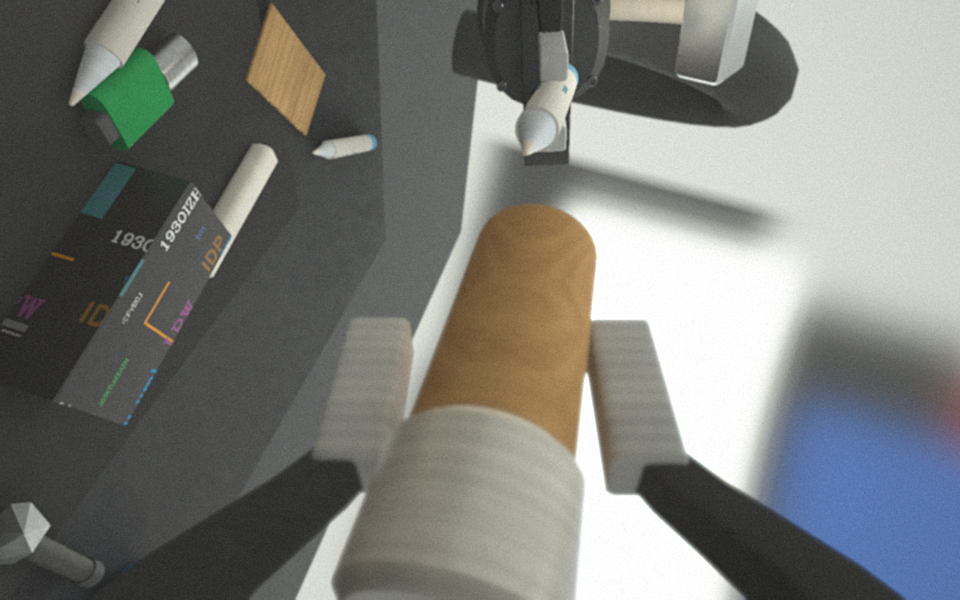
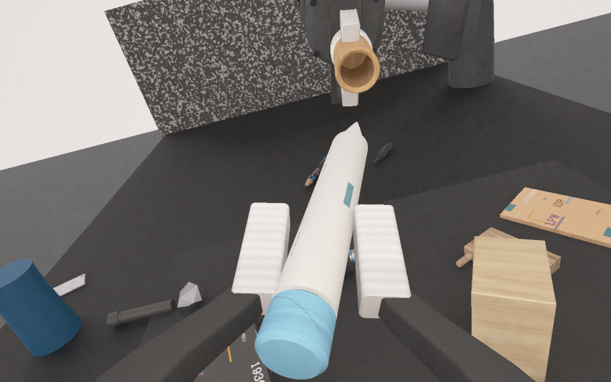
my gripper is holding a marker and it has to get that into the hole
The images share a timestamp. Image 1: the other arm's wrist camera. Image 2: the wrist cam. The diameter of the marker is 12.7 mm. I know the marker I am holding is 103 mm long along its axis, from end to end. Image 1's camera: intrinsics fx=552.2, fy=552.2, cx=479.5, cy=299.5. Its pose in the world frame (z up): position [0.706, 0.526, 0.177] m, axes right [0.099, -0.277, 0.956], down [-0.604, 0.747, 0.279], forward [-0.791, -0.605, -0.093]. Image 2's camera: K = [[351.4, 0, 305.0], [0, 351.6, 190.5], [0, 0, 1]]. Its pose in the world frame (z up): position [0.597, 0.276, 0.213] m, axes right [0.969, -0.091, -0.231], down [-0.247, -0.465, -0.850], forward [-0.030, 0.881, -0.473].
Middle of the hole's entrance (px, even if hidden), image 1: [536, 255]
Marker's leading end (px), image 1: [525, 153]
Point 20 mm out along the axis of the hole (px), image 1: [549, 198]
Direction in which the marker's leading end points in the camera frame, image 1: [-0.21, 0.51, -0.83]
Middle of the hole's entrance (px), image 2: [357, 71]
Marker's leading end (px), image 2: [356, 123]
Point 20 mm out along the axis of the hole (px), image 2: [360, 82]
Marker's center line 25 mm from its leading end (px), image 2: [348, 150]
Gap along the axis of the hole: 46 mm
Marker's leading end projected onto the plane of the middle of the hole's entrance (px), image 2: [349, 90]
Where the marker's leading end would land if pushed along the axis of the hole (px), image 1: [487, 265]
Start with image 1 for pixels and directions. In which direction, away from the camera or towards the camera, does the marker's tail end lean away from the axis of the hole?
Away
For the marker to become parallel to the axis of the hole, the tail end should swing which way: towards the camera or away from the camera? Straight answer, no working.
Towards
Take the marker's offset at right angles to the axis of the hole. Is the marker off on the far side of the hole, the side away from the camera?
Yes
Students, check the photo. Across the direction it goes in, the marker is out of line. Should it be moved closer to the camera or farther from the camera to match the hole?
Closer
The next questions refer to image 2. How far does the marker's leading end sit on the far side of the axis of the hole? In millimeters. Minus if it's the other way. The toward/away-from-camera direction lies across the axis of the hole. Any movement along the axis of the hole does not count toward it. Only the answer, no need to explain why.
8
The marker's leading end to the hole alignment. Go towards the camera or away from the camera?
Towards
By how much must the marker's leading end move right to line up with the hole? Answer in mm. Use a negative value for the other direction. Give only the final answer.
6
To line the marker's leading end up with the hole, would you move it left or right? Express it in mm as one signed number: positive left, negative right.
-6
